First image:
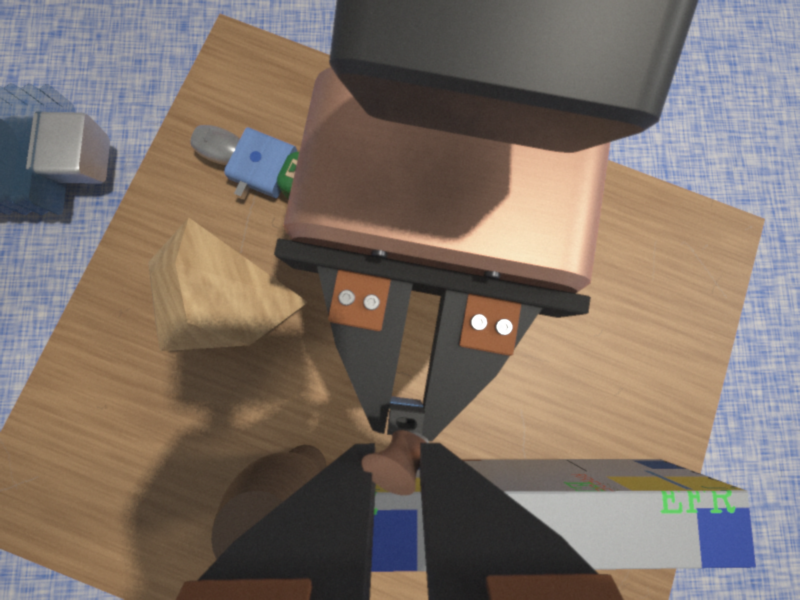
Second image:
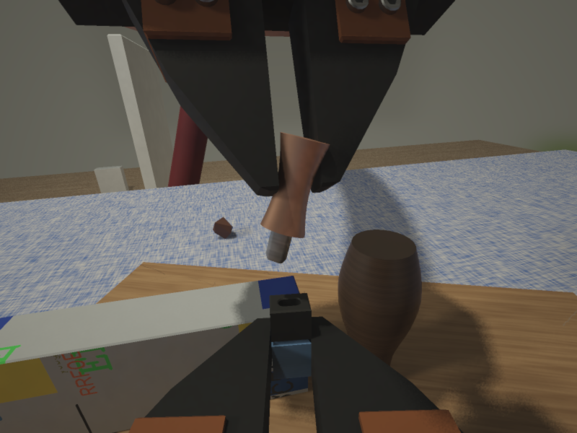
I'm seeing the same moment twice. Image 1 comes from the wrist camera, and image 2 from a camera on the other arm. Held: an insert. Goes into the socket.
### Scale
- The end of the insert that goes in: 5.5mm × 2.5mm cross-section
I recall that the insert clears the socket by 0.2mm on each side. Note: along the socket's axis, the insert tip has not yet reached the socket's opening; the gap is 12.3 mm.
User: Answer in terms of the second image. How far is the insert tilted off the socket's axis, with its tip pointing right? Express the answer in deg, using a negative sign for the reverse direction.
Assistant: -15
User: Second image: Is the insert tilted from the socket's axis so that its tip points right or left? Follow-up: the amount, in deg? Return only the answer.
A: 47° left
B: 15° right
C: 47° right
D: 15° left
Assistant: D
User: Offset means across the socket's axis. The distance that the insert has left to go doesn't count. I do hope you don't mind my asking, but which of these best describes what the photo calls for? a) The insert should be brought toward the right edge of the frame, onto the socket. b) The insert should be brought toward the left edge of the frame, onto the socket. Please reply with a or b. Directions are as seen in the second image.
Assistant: a
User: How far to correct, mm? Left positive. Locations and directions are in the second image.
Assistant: -3.4 mm
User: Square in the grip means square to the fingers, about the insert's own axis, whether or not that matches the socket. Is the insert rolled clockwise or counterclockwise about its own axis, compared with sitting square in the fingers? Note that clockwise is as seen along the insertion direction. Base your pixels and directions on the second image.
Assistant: clockwise
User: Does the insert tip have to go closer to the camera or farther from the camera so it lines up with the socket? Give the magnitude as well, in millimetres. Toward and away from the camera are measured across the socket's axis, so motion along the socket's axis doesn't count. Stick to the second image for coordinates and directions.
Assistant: 0.4 mm closer
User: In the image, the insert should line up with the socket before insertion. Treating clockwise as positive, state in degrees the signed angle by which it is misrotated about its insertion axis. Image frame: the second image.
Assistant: +19°
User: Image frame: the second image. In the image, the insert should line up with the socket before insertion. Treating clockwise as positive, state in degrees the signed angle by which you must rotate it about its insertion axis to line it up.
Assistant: -19°
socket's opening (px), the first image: [406, 423]
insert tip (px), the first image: [419, 438]
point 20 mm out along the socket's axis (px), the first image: [408, 442]
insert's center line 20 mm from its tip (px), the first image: [401, 459]
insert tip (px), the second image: [274, 260]
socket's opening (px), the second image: [289, 301]
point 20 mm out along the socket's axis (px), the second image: [287, 231]
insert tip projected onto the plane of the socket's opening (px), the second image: [276, 301]
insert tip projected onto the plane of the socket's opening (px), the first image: [417, 427]
